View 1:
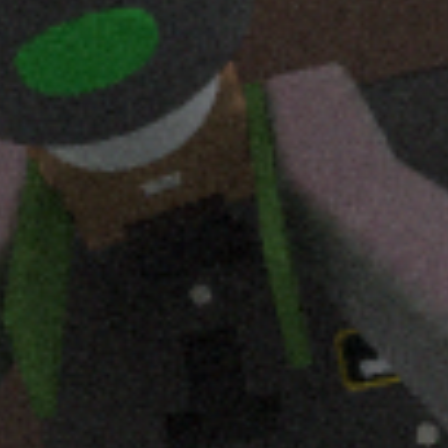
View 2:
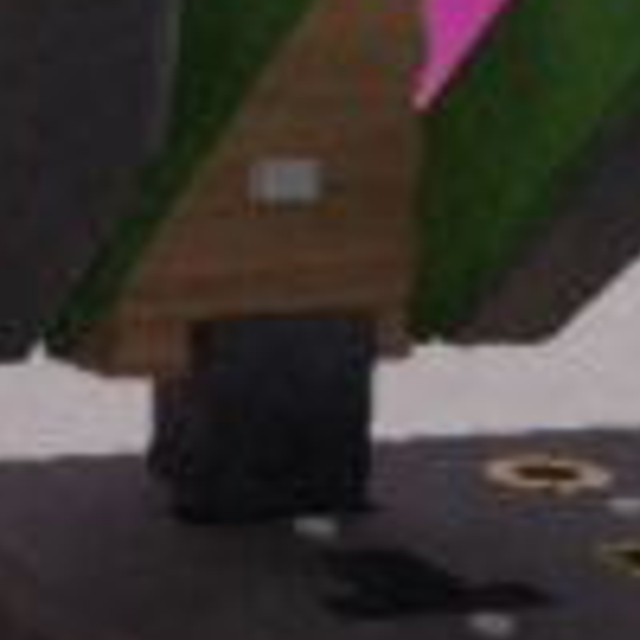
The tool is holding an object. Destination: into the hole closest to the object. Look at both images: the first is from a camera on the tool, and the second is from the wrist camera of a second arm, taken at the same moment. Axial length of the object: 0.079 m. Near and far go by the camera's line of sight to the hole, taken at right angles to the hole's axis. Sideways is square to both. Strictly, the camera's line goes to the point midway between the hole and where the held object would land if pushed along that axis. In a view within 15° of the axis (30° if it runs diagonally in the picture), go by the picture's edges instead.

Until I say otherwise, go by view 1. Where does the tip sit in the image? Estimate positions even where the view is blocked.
x=182, y=218

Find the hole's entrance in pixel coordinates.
x=187, y=217

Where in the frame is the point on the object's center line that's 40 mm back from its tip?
x=101, y=43

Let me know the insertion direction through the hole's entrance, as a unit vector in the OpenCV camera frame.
[0.18, 0.47, 0.86]

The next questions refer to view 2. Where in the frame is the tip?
x=233, y=490

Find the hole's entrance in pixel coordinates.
x=243, y=492

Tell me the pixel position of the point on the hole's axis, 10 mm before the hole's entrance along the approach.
x=252, y=311

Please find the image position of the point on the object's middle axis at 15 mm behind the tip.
x=247, y=216

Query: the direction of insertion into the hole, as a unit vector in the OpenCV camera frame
[-0.05, 0.98, 0.20]

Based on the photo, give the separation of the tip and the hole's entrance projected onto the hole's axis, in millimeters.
0.2 mm

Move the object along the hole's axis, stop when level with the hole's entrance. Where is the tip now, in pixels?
x=233, y=493

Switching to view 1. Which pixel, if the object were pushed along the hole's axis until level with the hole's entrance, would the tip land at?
x=182, y=219

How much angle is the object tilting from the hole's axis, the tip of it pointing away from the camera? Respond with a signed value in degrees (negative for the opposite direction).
0.0

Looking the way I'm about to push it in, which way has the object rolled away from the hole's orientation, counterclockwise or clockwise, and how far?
Counterclockwise, 7.9°.

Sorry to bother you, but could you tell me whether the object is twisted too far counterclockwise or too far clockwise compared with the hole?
Counterclockwise
